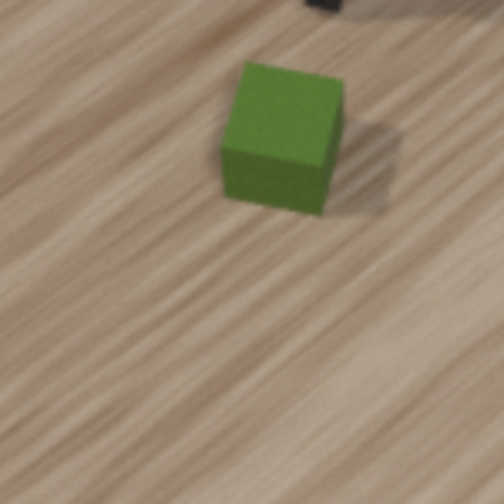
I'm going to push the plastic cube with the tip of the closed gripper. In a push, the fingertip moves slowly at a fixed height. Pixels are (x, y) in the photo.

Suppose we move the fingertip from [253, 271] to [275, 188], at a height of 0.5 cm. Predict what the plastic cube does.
It slides along with almost no turn.
